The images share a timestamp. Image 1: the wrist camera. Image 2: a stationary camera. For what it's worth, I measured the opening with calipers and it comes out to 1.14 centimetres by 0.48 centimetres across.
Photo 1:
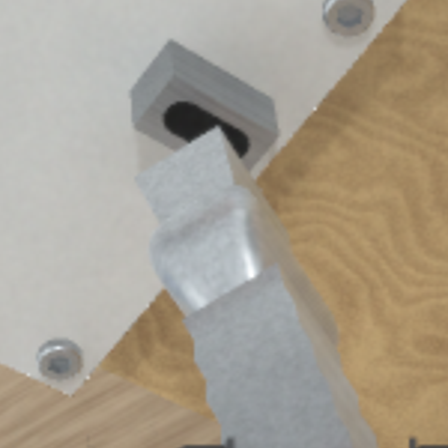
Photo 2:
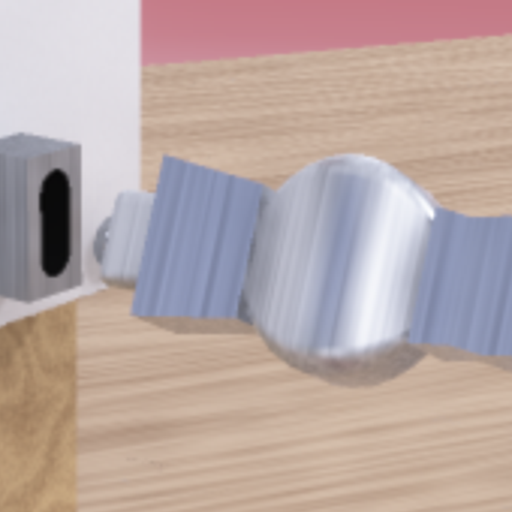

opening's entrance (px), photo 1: [206, 132]
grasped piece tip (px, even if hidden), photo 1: [203, 181]
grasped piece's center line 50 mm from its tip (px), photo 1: [295, 424]
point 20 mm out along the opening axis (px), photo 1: [219, 233]
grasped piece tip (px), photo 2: [114, 237]
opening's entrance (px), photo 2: [55, 223]
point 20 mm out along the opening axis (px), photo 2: [211, 257]
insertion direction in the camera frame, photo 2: [-0.80, -0.22, 0.56]
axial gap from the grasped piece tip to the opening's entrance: 8.9 mm
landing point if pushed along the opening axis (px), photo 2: [47, 223]
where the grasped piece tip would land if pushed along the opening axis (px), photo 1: [198, 138]
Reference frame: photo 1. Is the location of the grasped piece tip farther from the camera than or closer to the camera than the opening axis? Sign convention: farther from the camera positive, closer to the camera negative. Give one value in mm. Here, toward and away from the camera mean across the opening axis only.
0.7
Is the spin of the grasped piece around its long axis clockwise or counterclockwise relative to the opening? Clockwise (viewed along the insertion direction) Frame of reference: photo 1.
clockwise
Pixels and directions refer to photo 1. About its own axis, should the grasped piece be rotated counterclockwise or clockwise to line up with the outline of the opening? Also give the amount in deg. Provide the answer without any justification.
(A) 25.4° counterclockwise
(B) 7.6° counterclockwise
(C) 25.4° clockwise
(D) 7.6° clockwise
A
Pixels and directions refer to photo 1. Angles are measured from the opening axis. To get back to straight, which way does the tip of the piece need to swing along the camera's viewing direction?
Toward the camera
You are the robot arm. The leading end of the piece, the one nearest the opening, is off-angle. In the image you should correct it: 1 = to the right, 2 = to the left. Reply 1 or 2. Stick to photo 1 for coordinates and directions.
1
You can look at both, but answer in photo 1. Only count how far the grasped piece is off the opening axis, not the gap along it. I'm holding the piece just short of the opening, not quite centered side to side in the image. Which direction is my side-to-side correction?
Rightward.
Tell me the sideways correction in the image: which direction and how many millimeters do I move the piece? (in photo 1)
Right, 1.0 mm
